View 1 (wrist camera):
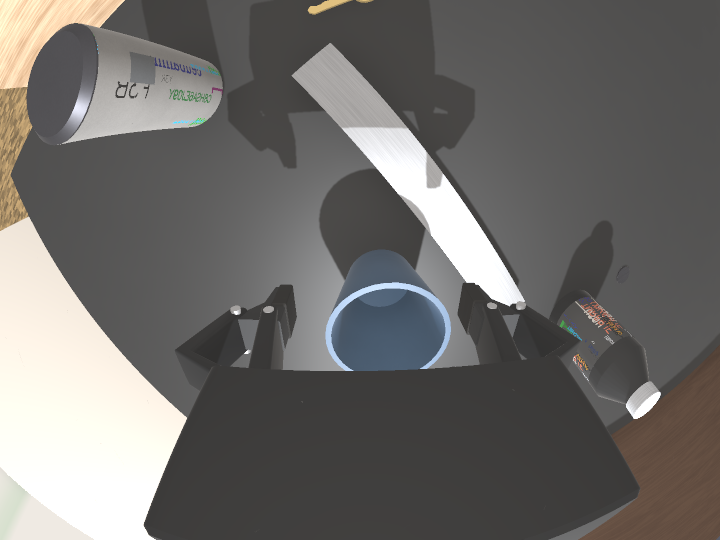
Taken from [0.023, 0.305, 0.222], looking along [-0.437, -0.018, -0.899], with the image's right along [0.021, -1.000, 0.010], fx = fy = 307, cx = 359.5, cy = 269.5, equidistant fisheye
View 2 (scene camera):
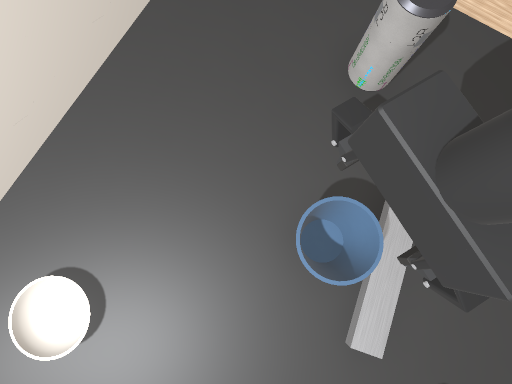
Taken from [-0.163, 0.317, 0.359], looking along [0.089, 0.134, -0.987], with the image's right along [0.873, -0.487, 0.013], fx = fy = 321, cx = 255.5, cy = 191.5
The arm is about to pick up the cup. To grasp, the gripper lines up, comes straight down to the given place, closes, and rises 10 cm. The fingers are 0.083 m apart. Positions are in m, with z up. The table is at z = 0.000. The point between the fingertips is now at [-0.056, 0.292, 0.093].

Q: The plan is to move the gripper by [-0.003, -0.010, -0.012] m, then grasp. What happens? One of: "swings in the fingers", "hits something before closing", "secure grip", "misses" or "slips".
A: misses

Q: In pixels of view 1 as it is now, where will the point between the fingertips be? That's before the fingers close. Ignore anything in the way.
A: [395, 295]

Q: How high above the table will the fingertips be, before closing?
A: 0.082 m
